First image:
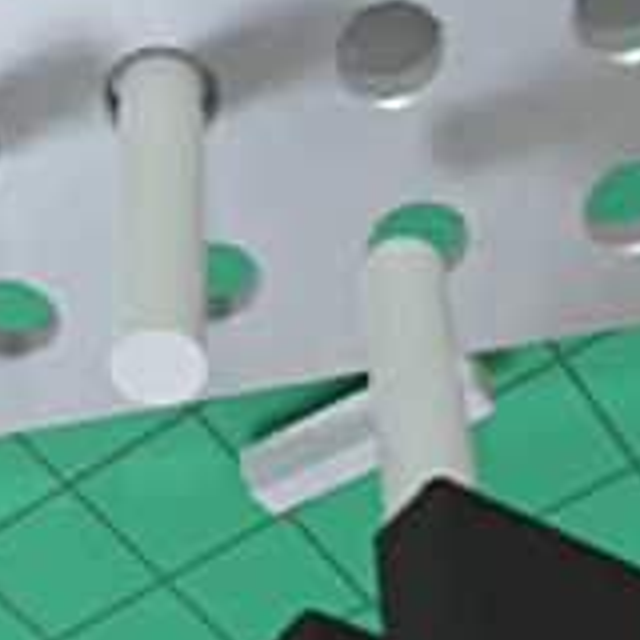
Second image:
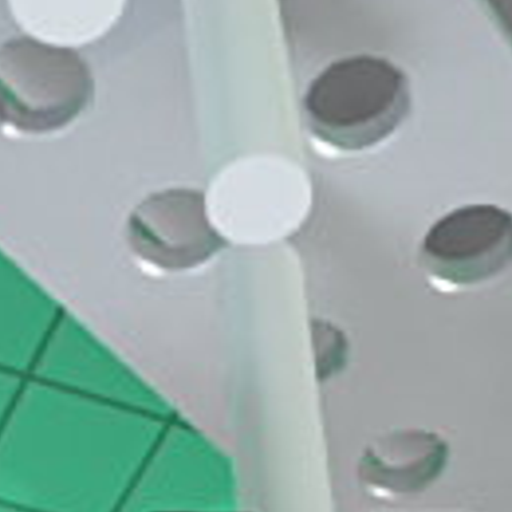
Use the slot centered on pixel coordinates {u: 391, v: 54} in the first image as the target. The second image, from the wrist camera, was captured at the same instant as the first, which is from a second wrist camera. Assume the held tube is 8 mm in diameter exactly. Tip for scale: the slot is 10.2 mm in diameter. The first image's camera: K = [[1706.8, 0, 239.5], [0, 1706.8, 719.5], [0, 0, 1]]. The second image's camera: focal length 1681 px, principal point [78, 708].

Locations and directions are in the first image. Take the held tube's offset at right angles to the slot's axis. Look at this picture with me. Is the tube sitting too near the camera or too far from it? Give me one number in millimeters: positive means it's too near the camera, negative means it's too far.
-12.3 mm
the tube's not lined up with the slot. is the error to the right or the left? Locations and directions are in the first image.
to the left
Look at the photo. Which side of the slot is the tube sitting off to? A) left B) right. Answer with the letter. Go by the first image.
A
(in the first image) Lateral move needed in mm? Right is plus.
1.8 mm
